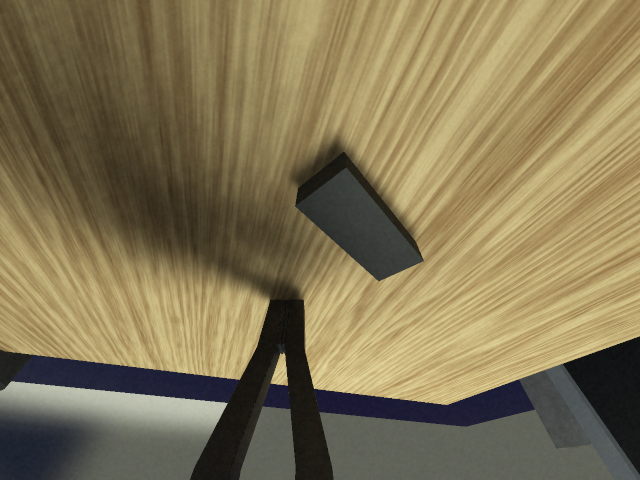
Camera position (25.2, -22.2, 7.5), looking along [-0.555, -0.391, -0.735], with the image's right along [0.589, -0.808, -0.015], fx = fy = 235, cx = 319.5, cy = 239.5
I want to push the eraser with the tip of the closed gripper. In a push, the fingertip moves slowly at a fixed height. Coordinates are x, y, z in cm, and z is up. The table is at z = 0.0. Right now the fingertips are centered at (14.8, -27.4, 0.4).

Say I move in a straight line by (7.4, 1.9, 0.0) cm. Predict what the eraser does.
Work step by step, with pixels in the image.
The push goes from (288, 305) to (350, 193).
In the image, it goes mostly up.
The center of mass is at (364, 226).
The push's line passes left of the center of mass.
Pushing up, left of the center of mass, turns it clockwise.
Answer: It slides, and turns clockwise by about 40° (seen from above).
